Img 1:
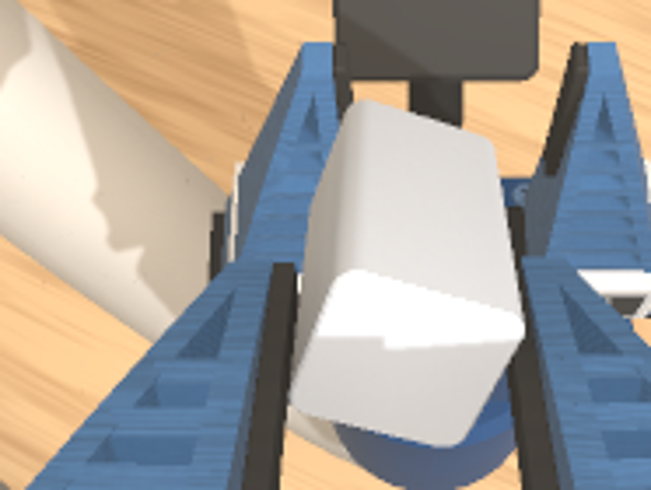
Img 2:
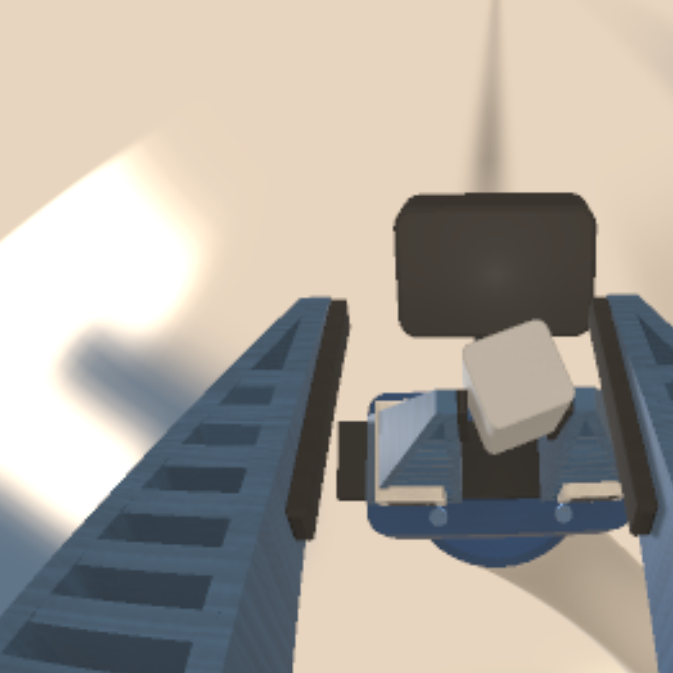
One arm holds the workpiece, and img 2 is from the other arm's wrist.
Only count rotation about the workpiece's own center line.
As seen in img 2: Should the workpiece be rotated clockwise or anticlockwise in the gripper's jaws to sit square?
Clockwise

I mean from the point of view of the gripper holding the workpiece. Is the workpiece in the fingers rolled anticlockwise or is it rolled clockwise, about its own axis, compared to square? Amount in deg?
20° clockwise

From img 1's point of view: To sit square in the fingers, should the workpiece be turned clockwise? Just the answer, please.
No

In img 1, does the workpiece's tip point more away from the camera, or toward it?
Away
